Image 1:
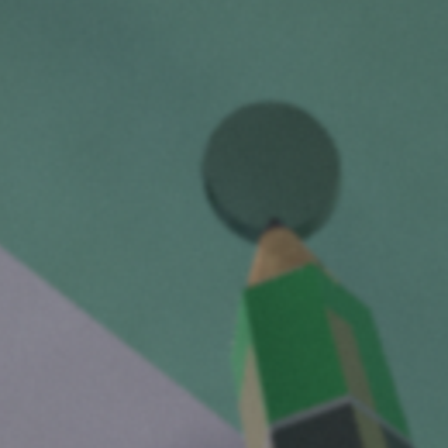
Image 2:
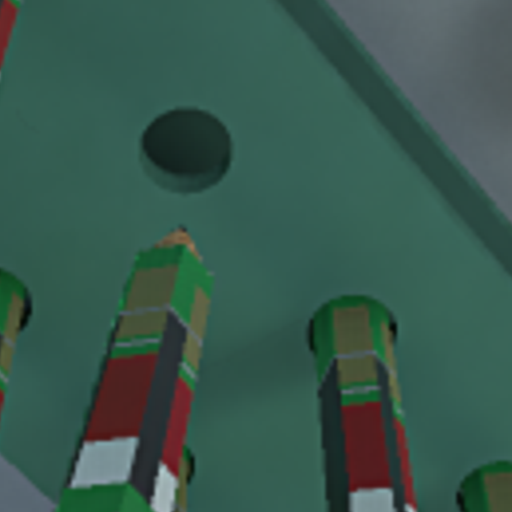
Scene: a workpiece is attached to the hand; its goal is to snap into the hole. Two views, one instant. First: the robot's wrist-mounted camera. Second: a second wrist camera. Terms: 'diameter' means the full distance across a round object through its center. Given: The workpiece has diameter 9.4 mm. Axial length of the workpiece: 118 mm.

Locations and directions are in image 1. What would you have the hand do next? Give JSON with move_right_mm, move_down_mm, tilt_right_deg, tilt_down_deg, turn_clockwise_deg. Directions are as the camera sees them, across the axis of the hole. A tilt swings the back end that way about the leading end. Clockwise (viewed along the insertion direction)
{"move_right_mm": 0.1, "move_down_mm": 1.1, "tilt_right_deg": -4, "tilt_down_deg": -8, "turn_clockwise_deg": 0}

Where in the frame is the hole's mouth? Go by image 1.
(272, 175)

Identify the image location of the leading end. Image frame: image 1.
(273, 223)

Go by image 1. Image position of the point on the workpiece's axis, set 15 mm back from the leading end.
(296, 316)

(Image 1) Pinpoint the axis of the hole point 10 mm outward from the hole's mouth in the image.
(274, 207)

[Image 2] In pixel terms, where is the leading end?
(181, 230)

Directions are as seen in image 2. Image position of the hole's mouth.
(185, 151)

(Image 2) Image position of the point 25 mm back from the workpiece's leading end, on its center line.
(161, 311)

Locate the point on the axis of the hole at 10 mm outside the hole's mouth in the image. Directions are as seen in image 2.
(183, 187)

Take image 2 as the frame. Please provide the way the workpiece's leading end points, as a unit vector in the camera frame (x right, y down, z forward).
[0.18, -0.46, 0.87]

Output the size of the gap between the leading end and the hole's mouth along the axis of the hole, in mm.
18.6 mm

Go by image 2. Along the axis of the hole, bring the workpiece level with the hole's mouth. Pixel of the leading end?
(185, 159)

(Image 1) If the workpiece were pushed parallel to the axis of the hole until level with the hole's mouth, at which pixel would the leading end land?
(270, 161)

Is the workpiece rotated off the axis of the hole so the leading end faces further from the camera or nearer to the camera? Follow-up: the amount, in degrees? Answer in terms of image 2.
further, 8.2°

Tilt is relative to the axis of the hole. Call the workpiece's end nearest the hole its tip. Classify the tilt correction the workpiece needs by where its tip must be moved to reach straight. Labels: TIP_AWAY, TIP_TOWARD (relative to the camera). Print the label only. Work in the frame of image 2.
TIP_TOWARD
